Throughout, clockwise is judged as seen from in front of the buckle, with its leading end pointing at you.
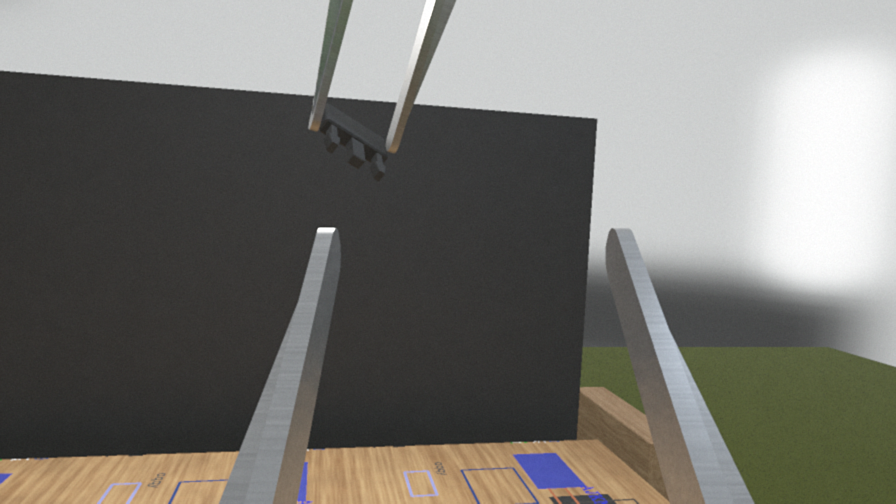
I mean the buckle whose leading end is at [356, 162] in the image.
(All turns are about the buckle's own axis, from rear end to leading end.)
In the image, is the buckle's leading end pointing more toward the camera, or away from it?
toward
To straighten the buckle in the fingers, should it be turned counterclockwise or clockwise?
counterclockwise
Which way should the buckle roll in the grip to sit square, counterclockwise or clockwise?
counterclockwise
